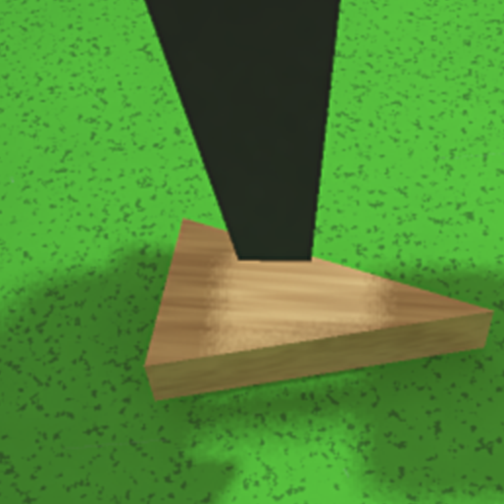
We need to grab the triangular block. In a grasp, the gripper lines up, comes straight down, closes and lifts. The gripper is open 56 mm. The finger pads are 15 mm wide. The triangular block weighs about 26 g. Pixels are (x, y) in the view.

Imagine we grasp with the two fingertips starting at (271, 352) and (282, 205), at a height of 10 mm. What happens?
A finger hits the triangular block on the way in.
